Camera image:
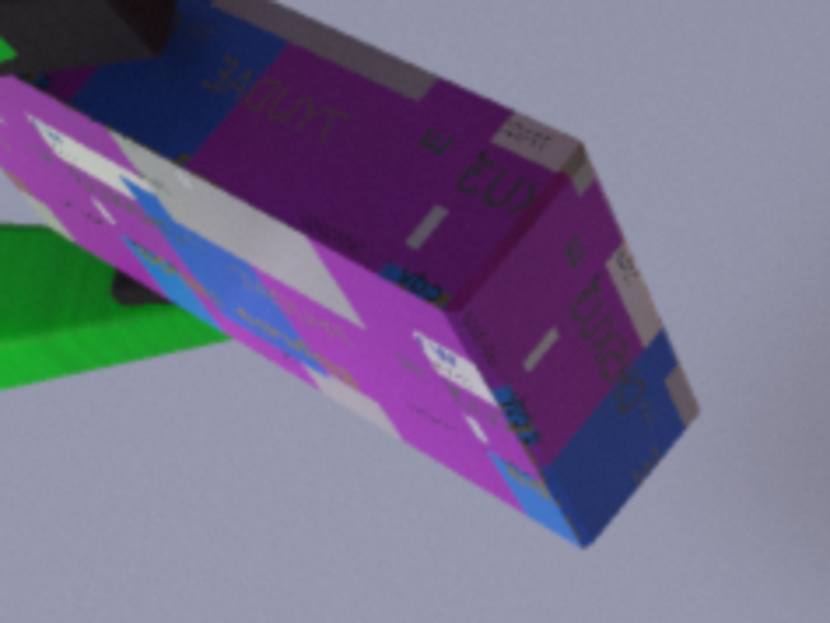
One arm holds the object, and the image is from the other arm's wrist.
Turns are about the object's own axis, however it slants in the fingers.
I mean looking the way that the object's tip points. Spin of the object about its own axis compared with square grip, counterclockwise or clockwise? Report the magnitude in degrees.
counterclockwise, 7°
